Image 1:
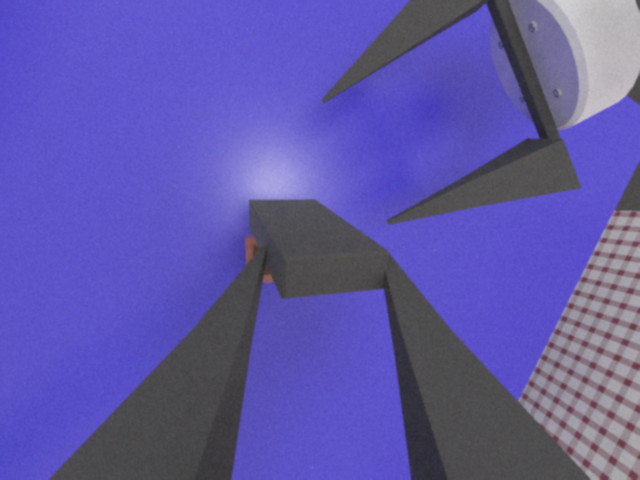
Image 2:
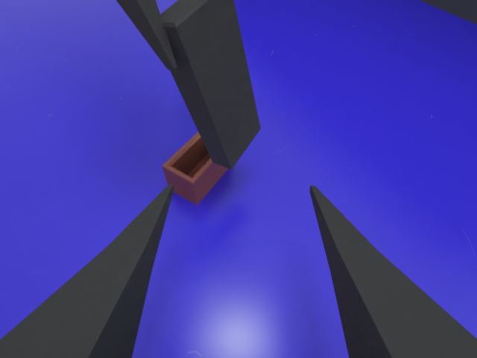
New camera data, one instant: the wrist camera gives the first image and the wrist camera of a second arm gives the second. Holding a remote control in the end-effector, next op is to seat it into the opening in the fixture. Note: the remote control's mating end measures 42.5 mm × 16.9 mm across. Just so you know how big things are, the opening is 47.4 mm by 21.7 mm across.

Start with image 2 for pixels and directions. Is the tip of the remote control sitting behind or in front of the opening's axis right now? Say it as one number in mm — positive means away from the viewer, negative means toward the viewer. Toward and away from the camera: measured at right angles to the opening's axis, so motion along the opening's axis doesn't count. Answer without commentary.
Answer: -17.3
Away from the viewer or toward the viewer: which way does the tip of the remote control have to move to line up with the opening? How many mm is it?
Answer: Away, 17.3 mm
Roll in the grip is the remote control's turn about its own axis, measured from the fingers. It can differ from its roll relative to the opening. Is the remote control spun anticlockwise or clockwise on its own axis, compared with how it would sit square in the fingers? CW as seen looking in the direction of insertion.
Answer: Clockwise
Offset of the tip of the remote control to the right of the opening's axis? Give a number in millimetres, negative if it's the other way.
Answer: +31.2
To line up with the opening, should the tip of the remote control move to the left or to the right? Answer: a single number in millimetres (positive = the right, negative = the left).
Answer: -31.2
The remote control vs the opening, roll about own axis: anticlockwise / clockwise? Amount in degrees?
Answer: 0°
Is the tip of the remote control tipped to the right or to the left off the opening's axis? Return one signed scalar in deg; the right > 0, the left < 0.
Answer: +14
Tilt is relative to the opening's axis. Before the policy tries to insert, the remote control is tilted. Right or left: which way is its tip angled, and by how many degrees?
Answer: Right, 14 degrees
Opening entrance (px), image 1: x=286, y=260
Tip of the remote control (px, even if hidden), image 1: x=282, y=211
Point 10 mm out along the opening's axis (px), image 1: x=287, y=262
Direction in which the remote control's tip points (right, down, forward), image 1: [-0.31, -0.31, 0.90]
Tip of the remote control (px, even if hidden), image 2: x=237, y=146
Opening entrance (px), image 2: x=198, y=152
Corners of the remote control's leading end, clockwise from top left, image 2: x=243, y=126, x=258, y=130, x=231, y=168, x=215, y=162
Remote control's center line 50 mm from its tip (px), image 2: x=219, y=90
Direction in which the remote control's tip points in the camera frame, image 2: [0.22, 0.58, 0.78]
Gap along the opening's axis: 23.4 mm
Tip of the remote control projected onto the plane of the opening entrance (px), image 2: x=236, y=166
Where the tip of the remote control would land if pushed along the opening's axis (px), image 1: x=279, y=210
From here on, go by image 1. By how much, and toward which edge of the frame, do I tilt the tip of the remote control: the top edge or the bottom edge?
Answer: 12° toward the bottom edge
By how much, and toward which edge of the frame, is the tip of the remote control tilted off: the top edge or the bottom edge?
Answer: 12° toward the top edge
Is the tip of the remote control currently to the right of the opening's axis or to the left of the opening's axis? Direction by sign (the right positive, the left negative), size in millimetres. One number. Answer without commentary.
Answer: -4.6
